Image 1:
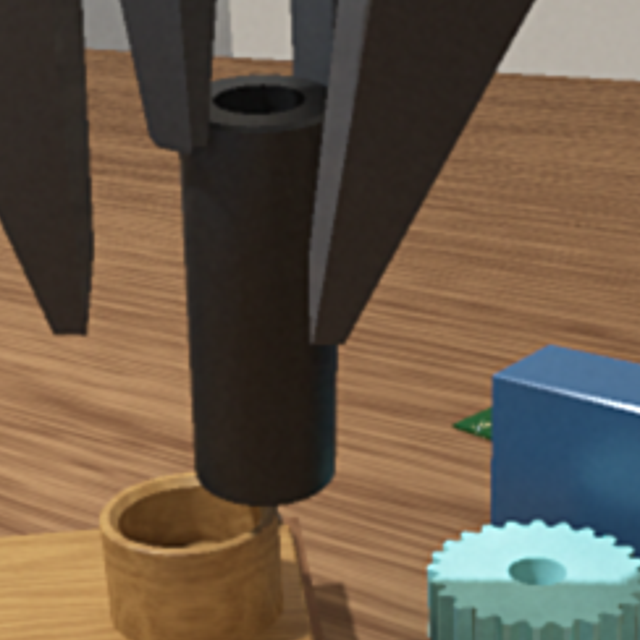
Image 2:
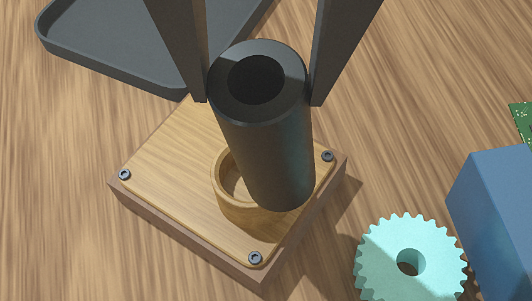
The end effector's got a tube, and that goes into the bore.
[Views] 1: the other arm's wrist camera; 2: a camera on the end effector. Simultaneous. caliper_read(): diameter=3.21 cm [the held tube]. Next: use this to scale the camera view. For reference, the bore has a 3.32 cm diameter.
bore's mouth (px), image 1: x=188, y=510
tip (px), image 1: x=265, y=466
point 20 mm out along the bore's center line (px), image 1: x=181, y=431
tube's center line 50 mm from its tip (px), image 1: x=261, y=266
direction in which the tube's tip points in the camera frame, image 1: [0.03, 0.84, 0.55]
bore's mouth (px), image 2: x=251, y=169
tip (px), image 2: x=280, y=178
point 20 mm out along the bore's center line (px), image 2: x=248, y=147
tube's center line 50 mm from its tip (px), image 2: x=268, y=130
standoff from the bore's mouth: 9.9 mm
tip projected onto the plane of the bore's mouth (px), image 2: x=281, y=188
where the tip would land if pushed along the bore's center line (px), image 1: x=267, y=505
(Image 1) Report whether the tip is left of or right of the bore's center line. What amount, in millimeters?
right, 18.2 mm
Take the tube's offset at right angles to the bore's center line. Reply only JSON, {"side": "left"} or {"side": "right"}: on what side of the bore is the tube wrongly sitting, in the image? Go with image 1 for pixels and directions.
{"side": "right"}
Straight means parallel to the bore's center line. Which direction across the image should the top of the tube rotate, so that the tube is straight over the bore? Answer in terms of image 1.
Left
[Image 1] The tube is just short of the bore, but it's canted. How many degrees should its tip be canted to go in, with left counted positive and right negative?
-2°
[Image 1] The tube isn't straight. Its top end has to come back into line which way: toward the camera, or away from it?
away
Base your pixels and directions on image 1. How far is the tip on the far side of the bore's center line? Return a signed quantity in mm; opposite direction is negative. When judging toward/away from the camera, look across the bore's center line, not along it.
-0.7
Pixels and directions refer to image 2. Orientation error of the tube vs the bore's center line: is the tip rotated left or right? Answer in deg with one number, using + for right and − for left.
4
